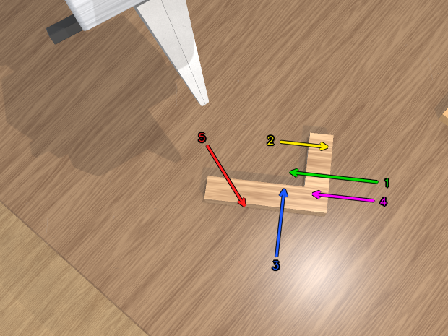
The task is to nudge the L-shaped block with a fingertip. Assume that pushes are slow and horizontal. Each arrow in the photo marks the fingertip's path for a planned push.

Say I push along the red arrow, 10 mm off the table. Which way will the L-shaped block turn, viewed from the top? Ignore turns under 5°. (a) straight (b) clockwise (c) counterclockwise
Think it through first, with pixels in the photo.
The push goes from (207, 146) to (244, 205).
In the photo, it goes mostly down.
The center of mass is at (283, 185).
The push's line passes left of the center of mass.
Pushing down, left of the center of mass, turns it counterclockwise.
Answer: c
